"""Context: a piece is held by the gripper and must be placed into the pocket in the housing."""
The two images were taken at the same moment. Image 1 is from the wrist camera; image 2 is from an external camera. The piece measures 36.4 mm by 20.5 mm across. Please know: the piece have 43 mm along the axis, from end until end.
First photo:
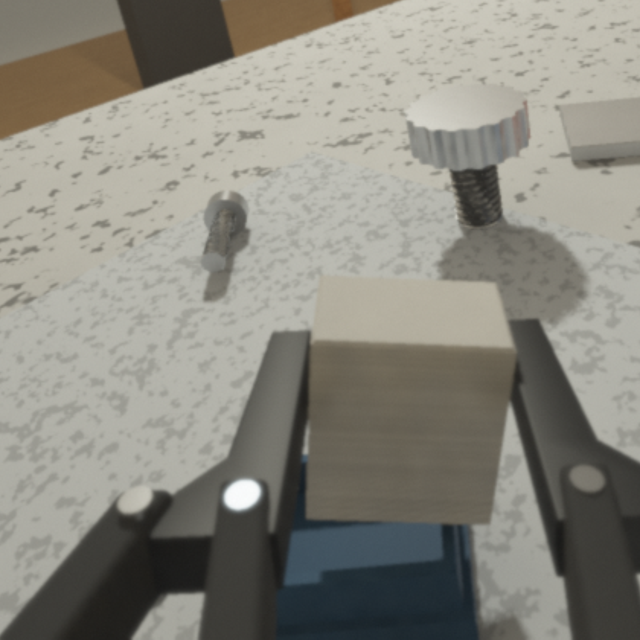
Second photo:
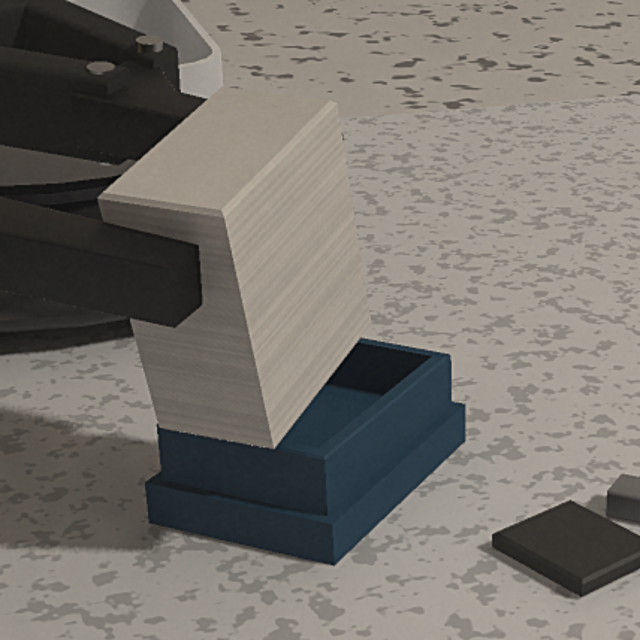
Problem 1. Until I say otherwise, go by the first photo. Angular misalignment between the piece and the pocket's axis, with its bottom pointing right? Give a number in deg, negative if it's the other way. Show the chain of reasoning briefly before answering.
Bottom at (396, 479)
30 mm back along its center line: (406, 365)
If it were straight, that would be at (372, 366)
The difference has a component of 33.2 px right
At about 5.1 px/mm, that's 33.2 / 5.1 = 6.5 mm
Its top leans asin(6.5 / 30) = 13° that way, so its bottom points left
Answer: -13

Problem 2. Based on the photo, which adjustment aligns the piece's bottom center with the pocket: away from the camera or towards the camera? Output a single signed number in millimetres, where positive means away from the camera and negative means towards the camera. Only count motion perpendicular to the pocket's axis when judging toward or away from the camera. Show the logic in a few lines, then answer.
The first photo: bottom at (396, 479), pocket at (342, 508)
The second photo: bottom at (270, 376), pocket at (311, 385)
Let g be the gap along the axis, d the offset away from the first photo's camera, and s the offset to the right in the first photo
s ≈ 12.6 mm
In the first photo it looks 1.5 mm out along the axis: 0.65 g + 0.76 d - 0.04 s = 1.5
In the second photo it looks 1.8 mm out along the axis: 0.91 g - 0.12 d - 0.39 s = 1.8
Solving: g = 6.9 mm, d = -3.3 mm
Answer: 3.3

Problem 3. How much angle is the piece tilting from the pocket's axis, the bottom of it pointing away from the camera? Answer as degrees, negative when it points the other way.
3

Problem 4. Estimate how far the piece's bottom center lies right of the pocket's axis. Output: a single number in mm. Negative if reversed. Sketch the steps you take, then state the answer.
Bottom at (396, 479), pocket at (342, 508)
Gap along the axis ≈ 7.0 mm
Pushed straight in, it lands at (401, 503)
Its miss has a component of 59.2 px right
Scale that way ≈ 4.71 px/mm
Offset = 59.2 / 4.71 = 12.6 mm
Answer: 12.6

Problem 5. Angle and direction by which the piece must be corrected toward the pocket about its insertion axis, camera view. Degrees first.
2° clockwise
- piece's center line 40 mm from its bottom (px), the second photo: (225, 163)
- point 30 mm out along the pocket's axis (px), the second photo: (304, 223)
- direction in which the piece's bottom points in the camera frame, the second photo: [0.02, 0.78, 0.63]
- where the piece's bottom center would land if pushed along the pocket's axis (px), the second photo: (272, 414)

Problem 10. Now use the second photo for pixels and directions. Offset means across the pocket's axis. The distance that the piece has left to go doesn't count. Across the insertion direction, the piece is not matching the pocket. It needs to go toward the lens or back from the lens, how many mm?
Back from the lens, 11.0 mm.

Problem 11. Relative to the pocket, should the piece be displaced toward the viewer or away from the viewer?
Away from the viewer
